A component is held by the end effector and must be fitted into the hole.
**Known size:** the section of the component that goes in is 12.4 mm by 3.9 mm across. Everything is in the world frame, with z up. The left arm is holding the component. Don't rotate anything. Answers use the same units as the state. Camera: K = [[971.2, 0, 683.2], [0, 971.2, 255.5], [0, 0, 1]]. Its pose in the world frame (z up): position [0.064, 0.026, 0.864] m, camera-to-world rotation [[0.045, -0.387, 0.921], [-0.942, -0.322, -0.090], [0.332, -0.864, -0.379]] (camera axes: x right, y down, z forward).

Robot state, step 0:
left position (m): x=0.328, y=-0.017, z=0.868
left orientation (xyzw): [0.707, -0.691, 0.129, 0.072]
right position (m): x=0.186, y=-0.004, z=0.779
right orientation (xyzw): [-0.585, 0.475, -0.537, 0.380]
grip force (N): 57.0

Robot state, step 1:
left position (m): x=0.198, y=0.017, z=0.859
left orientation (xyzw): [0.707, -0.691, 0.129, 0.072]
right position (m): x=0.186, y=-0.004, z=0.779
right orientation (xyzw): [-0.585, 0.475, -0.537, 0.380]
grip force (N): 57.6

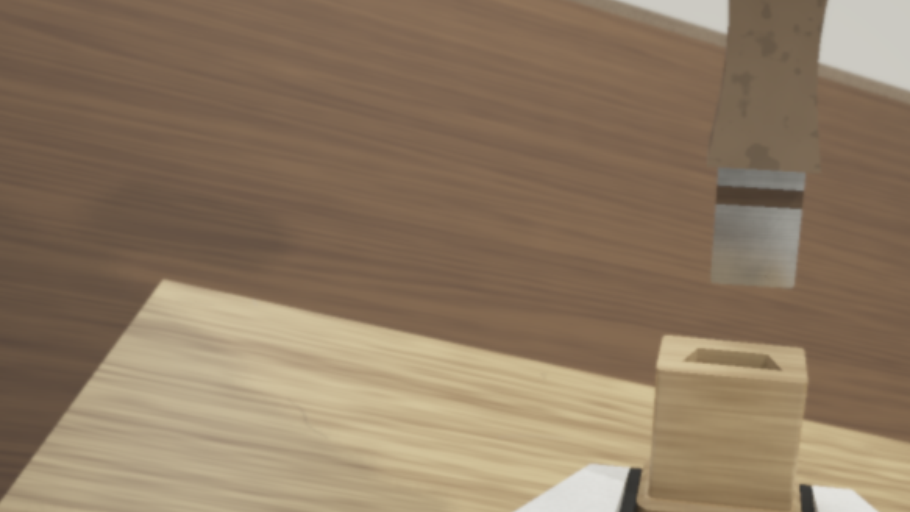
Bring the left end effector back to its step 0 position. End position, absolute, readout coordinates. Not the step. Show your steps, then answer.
Now at x=0.198, y=0.017, z=0.859
Move by x=0.130, y=-0.034, z=0.009
x: 0.198 + 0.130 = 0.328
y: 0.017 - 0.034 = -0.017
z: 0.859 + 0.009 = 0.868
Answer: x=0.328, y=-0.017, z=0.868

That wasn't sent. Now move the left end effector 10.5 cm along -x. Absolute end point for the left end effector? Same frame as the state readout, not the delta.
x=0.093, y=0.017, z=0.859
